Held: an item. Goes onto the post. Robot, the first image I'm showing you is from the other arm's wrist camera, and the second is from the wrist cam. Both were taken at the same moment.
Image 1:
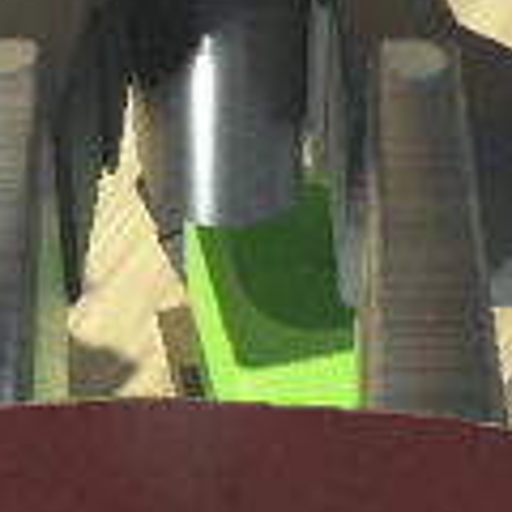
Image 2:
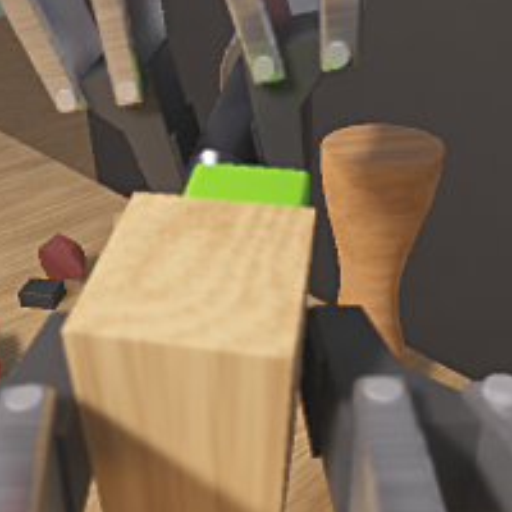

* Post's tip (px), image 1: (216, 166)
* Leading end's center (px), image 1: (307, 250)
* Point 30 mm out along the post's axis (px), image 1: (218, 369)
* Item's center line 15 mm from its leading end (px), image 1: (305, 350)
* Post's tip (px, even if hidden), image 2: (217, 201)
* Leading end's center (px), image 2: (251, 229)
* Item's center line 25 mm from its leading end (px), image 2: (230, 305)
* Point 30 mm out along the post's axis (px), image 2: (186, 284)
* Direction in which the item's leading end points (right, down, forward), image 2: [0.19, -0.64, 0.74]
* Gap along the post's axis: 12.0 mm
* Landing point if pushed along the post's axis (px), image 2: (260, 198)
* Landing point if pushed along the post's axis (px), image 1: (311, 164)
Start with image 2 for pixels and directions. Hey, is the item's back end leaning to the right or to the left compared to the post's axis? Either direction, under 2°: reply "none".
none
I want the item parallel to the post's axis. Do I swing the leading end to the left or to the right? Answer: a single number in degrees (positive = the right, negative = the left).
+0.6
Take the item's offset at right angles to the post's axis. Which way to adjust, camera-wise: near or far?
Far.
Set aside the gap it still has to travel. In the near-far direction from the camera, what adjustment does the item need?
Move it farther from the camera.
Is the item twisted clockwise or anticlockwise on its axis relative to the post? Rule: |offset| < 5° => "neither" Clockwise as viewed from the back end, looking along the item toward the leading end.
neither
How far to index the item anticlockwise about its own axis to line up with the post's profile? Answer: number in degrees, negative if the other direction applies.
-1.0
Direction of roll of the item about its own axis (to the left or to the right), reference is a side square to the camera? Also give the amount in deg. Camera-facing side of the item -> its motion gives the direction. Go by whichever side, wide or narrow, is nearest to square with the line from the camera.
Left, 11.6°
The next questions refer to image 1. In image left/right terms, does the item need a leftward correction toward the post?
Yes
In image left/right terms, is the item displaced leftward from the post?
No
